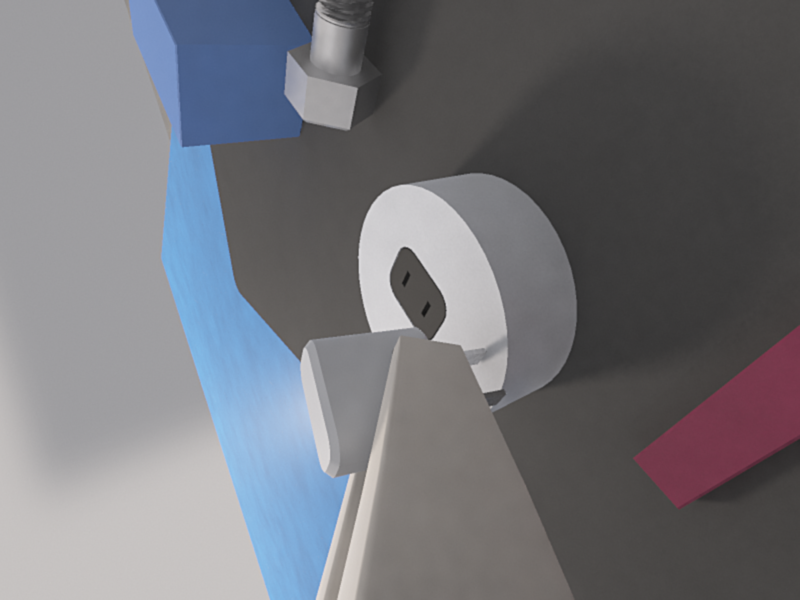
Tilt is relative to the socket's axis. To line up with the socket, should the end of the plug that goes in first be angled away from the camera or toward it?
away

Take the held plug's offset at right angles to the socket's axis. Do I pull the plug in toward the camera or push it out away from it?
Push it out away from the camera, 23.9 mm.

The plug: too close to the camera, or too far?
Too close

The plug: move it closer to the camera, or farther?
Farther

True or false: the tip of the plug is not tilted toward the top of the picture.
True

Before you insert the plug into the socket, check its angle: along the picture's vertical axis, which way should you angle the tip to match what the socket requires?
Up

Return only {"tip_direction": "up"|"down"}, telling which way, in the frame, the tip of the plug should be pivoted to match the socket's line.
{"tip_direction": "up"}

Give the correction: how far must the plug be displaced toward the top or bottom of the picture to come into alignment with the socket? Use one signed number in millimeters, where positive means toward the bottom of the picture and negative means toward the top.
-30.2 mm

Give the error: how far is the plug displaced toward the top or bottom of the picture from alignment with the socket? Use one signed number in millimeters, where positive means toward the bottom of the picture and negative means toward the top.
+30.2 mm

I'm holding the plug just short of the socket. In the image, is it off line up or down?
down
